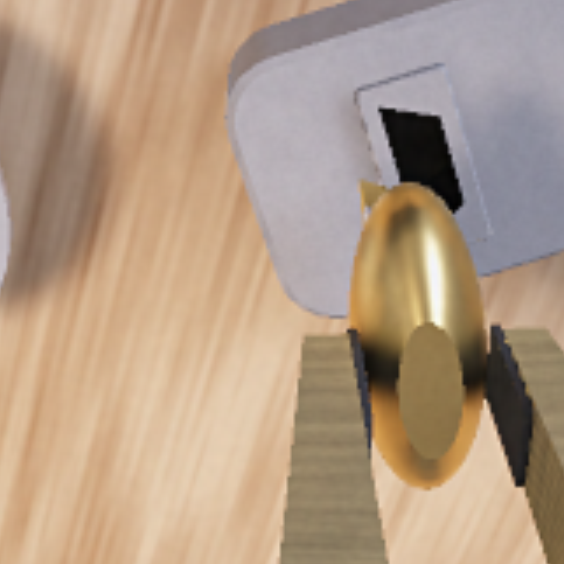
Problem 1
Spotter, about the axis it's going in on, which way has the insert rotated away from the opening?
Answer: Clockwise

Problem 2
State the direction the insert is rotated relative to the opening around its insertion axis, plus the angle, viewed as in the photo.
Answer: clockwise, 11.3°

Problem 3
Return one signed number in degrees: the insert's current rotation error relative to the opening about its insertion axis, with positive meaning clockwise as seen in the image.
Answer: 11.3

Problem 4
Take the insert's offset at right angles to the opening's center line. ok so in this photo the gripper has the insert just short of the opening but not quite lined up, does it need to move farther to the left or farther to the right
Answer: farther to the right

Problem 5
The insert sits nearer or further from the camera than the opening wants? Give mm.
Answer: Further, 4.6 mm.

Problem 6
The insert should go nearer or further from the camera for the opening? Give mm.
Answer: Nearer, 4.6 mm.

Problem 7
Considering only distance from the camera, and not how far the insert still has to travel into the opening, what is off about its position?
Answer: It is too far from the camera
